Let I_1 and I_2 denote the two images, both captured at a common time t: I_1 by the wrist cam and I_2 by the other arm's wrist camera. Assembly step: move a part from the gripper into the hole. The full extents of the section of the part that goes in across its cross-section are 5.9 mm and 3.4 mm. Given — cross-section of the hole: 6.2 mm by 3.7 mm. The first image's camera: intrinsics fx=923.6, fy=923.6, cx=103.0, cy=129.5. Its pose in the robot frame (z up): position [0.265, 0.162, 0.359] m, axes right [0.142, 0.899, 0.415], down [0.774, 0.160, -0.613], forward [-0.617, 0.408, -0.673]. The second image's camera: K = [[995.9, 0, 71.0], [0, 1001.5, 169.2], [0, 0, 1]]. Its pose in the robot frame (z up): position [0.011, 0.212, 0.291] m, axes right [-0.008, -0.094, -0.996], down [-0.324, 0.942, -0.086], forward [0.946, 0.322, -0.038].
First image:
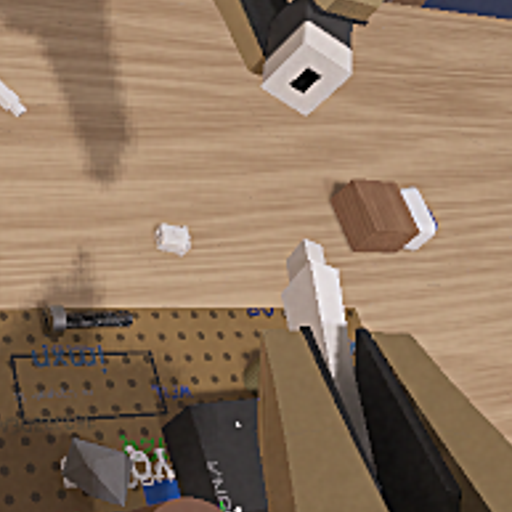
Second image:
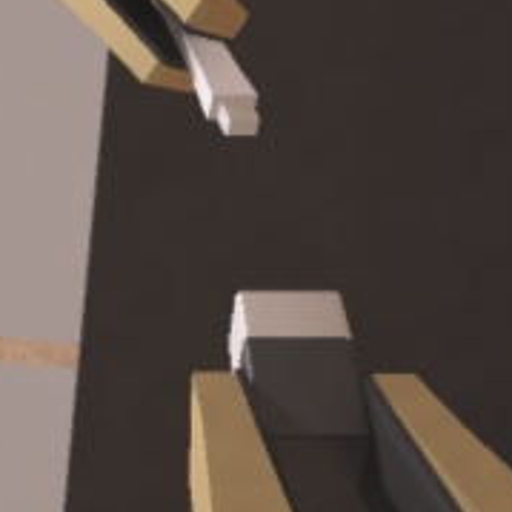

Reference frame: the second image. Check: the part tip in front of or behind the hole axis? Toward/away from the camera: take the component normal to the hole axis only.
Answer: Behind

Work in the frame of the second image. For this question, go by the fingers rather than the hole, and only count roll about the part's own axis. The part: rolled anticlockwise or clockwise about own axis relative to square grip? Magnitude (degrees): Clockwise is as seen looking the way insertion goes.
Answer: Clockwise, 26°

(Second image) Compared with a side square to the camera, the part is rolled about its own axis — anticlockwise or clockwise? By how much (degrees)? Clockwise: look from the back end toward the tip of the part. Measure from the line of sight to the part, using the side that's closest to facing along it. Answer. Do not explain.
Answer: Anticlockwise, 33°

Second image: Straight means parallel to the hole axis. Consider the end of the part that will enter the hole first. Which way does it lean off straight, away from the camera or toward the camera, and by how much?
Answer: Toward the camera, 3°

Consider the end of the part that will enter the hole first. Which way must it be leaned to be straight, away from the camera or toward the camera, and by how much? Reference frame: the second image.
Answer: Away from the camera, 3°

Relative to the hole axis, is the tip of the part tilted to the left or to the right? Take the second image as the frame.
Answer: Right

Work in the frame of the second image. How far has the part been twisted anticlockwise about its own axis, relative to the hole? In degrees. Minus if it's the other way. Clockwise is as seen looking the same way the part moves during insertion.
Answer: 6

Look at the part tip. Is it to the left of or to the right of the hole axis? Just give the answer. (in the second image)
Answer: Left

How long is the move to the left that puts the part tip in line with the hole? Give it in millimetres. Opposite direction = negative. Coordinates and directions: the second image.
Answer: -1
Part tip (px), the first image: (303, 252)
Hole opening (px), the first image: (305, 80)
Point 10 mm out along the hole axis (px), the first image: (302, 110)
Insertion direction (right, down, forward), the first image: [0.21, -0.64, 0.74]
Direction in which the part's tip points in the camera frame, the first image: [0.04, -0.59, 0.81]
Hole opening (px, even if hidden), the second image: (283, 320)
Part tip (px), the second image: (243, 127)
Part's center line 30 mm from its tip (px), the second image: (202, 48)
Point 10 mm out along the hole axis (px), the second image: (274, 270)
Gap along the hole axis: 48 mm
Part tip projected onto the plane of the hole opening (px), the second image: (278, 330)
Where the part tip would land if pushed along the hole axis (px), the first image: (315, 84)
